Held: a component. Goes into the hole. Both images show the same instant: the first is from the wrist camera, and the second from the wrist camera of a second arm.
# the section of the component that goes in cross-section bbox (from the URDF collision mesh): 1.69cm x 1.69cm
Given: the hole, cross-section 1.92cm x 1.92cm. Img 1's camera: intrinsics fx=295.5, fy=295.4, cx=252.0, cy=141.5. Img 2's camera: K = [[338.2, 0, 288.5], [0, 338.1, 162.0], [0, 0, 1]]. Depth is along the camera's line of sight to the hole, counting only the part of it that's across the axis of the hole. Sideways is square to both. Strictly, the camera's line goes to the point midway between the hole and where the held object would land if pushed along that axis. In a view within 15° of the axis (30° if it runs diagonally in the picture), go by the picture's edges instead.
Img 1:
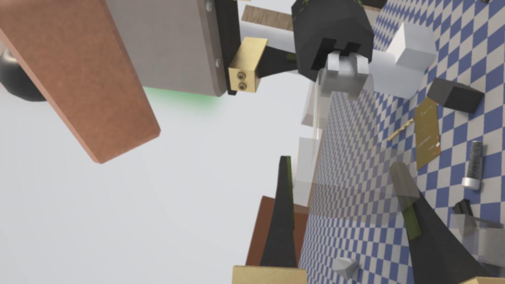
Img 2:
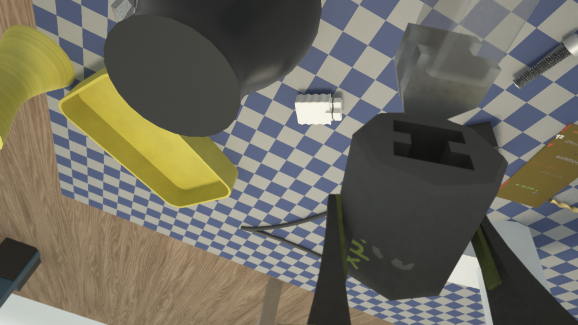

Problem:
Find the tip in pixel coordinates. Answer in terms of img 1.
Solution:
[342, 59]

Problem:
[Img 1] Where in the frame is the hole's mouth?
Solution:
[334, 57]

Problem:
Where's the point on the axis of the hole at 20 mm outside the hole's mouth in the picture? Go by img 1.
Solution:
[341, 83]

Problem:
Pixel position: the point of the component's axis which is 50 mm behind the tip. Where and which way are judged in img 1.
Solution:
[343, 150]

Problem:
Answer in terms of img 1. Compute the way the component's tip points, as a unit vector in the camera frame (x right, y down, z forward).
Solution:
[0.15, -0.83, 0.53]

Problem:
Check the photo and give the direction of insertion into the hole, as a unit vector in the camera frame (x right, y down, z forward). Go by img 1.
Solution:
[0.03, -0.78, 0.62]

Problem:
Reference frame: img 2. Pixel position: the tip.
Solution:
[419, 107]

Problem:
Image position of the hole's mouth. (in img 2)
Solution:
[430, 142]

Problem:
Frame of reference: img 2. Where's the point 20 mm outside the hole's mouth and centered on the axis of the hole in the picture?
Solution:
[457, 70]

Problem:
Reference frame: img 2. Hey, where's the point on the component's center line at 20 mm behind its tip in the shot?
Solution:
[458, 30]

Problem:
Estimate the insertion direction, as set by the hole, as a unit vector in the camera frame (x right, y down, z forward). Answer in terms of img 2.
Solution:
[-0.07, 0.80, 0.59]

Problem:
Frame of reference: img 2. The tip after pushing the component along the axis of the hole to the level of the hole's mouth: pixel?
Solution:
[409, 138]

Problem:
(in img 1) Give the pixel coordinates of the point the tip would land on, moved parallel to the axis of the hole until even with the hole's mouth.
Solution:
[339, 48]

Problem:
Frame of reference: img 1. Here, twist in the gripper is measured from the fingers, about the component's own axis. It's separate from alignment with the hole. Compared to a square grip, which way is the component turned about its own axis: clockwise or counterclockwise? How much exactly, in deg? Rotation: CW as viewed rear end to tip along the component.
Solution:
Counterclockwise, 2 deg

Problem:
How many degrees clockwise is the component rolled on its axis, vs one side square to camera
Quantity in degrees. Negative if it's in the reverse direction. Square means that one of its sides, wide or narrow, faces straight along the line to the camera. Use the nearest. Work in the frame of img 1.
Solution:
15

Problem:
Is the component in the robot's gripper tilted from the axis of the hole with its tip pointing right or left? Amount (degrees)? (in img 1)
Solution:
Right, 9 deg

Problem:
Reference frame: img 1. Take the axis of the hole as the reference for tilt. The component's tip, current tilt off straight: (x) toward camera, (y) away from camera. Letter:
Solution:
x

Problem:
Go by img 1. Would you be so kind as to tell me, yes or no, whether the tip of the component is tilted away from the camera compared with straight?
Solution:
No

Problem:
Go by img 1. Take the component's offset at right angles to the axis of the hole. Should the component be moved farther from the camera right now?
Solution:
Yes

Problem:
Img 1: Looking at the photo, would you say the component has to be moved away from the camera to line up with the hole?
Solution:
Yes

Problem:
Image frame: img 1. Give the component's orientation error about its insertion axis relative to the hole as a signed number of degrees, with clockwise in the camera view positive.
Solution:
-9°

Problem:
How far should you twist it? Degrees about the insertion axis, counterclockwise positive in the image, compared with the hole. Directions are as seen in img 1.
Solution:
-9
